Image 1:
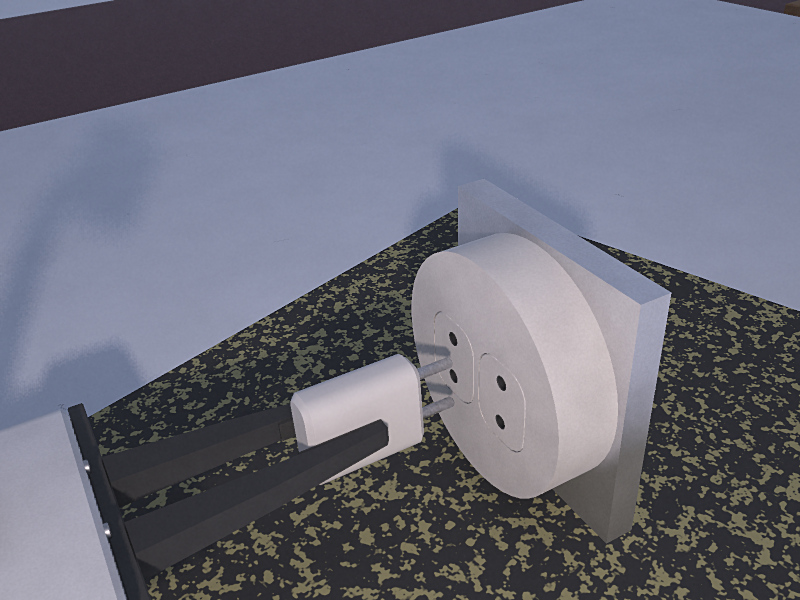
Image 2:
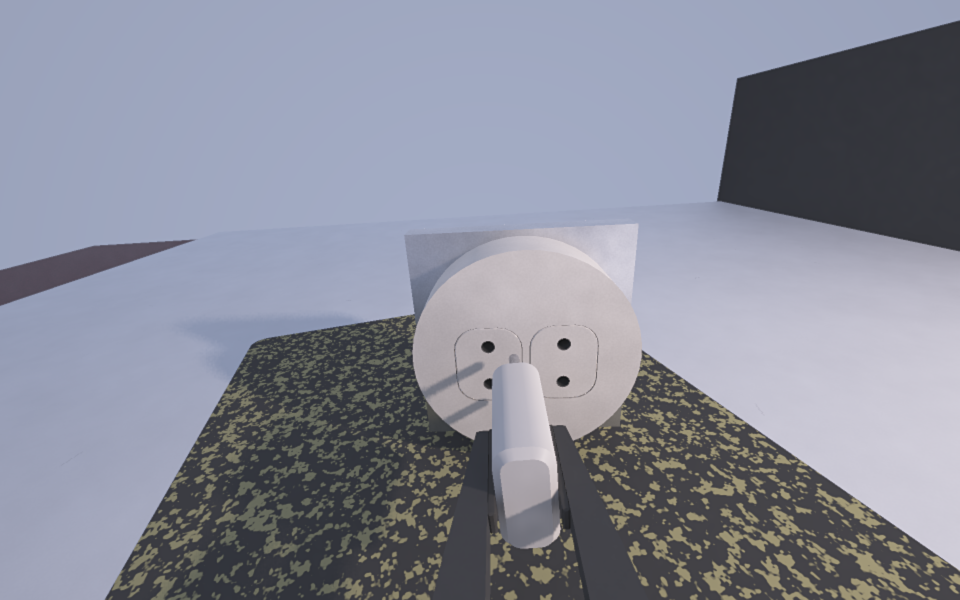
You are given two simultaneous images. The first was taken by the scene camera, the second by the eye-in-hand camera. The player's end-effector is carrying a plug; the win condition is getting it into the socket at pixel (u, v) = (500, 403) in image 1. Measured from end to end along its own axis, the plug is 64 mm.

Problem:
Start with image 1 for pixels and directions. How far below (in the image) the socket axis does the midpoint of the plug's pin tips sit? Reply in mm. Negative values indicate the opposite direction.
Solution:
-15

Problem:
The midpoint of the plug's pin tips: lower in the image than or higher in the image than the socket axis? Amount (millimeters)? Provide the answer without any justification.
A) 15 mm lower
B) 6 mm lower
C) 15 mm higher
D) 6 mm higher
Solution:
C

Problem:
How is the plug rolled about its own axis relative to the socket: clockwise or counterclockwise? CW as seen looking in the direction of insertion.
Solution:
counterclockwise

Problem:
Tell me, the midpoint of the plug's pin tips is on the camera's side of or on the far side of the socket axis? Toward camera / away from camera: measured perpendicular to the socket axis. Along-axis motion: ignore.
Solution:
far side

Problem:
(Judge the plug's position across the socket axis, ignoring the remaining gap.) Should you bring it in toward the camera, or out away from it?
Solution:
In toward the camera
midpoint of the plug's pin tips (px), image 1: (451, 381)
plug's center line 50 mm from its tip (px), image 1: (336, 427)
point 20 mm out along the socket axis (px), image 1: (455, 422)
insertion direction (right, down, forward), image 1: [0.87, -0.30, 0.39]
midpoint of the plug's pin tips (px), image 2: (515, 377)
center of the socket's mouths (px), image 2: (563, 363)
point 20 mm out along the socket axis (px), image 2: (572, 389)
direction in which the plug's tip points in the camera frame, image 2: [0.02, -0.37, 0.93]
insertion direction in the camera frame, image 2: [0.02, -0.37, 0.93]
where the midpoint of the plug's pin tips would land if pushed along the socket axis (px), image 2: (514, 366)
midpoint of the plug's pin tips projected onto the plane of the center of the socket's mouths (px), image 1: (468, 374)

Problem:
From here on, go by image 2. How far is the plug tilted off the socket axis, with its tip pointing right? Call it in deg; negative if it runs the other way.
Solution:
0
